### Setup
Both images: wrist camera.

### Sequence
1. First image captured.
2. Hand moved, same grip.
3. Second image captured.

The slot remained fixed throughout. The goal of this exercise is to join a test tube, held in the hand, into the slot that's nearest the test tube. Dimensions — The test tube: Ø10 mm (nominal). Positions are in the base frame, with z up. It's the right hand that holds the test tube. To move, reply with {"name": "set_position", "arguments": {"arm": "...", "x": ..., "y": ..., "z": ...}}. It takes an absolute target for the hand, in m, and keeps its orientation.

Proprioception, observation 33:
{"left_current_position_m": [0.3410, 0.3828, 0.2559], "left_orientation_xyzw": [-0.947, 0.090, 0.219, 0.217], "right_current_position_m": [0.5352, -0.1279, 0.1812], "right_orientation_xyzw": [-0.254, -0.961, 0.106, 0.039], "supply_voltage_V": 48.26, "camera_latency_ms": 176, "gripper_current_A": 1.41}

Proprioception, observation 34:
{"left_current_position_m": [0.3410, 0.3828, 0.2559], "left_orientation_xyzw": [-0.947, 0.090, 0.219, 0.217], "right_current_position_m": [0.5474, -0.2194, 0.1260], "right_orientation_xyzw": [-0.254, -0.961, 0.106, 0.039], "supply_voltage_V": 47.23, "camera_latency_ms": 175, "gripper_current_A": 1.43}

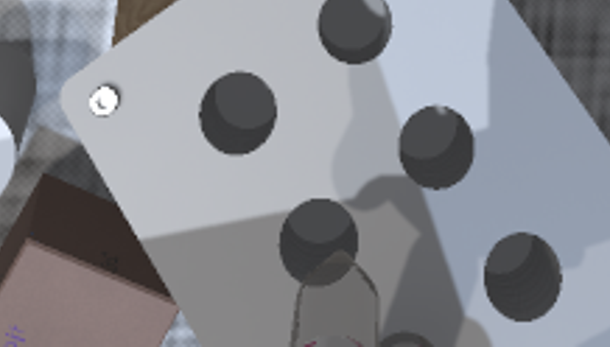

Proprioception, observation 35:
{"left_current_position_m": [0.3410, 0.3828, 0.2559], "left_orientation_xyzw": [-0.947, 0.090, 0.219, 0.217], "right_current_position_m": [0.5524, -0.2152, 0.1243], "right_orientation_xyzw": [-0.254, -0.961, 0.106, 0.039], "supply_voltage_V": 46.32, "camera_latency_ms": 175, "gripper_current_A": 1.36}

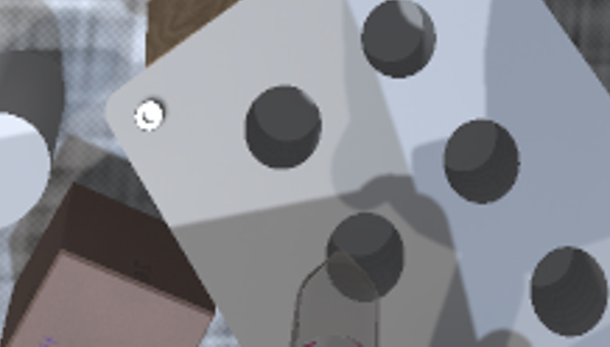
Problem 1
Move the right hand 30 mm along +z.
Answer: {"name": "set_position", "arguments": {"arm": "right", "x": 0.5524, "y": -0.2152, "z": 0.1543}}
